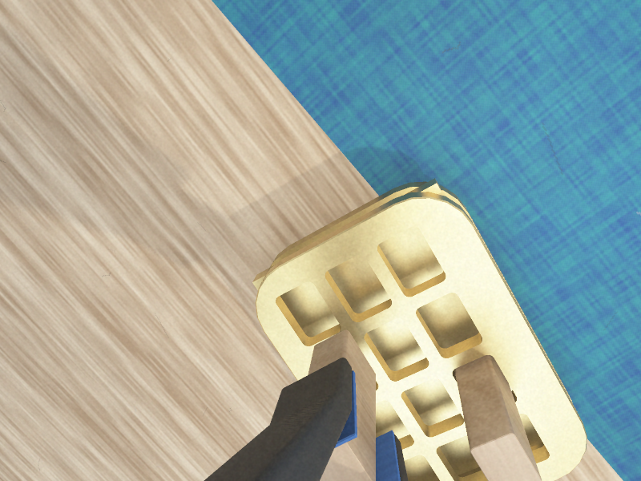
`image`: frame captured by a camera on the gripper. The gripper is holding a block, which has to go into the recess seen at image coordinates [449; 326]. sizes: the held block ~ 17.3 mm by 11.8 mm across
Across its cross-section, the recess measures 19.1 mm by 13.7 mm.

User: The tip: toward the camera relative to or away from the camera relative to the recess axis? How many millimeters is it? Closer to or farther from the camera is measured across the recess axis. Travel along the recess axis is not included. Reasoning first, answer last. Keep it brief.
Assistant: Tip at (344, 360), recess at (449, 326)
Gap along the axis ≈ 9.2 mm
Pushed straight in, it lands at (347, 345)
Its miss has a component of 19.2 px away from the camera
Scale that way ≈ 2.94 px/mm
Offset = 19.2 / 2.94 = 6.5 mm
So: away, 6.5 mm

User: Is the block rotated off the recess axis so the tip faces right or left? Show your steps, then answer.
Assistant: Tip at (344, 360)
30 mm back along its center line: (338, 420)
If it were straight, that would be at (335, 425)
The difference has a component of 3.3 px right
At about 4.08 px/mm, that's 3.3 / 4.08 = 0.8 mm
Its tail end leans asin(0.8 / 30) = 2° that way, so its tip points left
So: left

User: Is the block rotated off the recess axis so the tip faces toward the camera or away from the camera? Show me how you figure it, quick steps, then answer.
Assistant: If it were straight, the block would be seen about 31° from end-on
It's seen about 29° from end-on
Its tail end leans 31 - 29 = 2° toward the camera, so its tip points away from the camera
So: away
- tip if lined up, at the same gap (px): (452, 341)
